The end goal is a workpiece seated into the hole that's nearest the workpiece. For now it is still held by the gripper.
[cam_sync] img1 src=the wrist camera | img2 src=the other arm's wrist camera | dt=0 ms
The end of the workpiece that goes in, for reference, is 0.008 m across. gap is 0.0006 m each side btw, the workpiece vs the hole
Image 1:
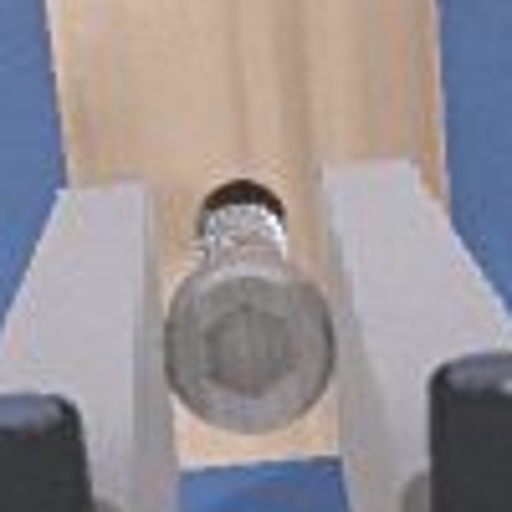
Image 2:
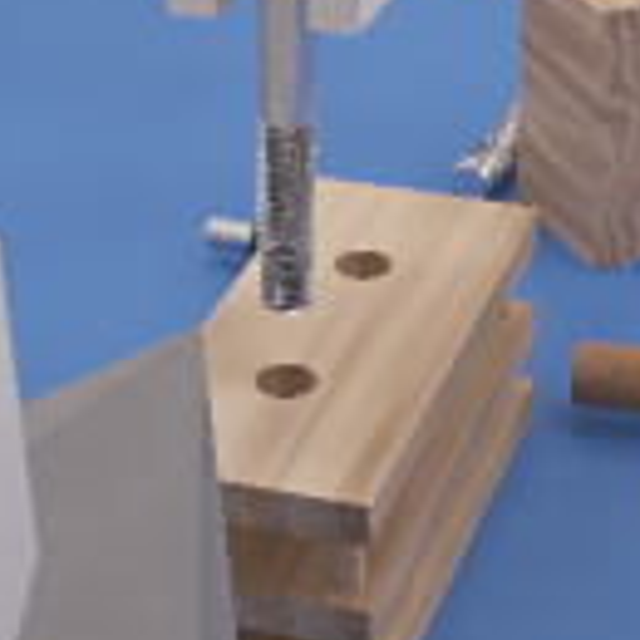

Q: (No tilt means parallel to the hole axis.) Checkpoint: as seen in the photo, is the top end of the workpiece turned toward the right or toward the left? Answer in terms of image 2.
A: right

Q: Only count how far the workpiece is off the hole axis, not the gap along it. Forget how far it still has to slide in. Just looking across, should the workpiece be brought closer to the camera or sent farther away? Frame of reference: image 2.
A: closer

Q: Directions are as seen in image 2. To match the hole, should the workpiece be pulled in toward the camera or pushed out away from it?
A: Pulled in

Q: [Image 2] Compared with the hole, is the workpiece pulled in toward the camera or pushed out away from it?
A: Pushed out

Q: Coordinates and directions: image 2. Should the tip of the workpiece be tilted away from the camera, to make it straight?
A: Yes
